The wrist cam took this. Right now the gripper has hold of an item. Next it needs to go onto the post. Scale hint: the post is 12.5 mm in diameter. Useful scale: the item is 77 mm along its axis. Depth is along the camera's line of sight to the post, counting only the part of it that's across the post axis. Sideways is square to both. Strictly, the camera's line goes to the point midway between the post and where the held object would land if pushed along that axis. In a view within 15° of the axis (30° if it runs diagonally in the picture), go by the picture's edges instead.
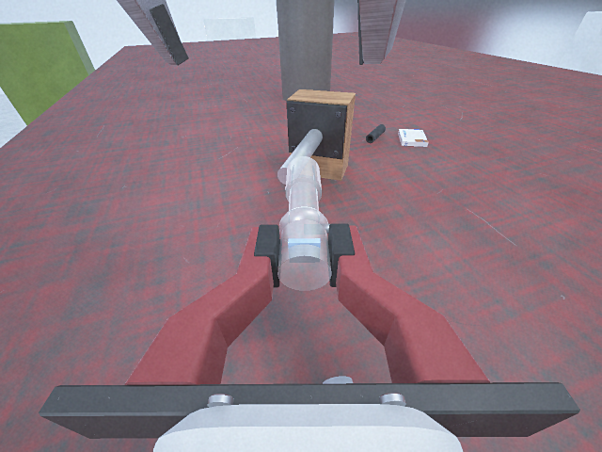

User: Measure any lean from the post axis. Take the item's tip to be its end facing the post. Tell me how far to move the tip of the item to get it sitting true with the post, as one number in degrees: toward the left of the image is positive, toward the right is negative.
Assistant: -15°
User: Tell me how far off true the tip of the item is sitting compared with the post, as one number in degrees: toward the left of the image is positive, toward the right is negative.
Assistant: 15°
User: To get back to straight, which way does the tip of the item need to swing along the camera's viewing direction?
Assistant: Toward the camera
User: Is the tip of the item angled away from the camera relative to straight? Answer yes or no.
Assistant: yes
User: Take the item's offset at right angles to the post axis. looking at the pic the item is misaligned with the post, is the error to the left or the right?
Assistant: to the right
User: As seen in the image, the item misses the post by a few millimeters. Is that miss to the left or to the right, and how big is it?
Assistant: To the right, 7 mm
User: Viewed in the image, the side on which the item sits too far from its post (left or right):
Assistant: Right
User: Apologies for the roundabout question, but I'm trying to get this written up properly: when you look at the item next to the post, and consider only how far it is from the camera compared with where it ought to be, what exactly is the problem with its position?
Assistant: It's too close to the camera
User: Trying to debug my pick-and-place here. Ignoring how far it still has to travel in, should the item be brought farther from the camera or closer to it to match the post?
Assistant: Farther
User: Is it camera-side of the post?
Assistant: Yes.
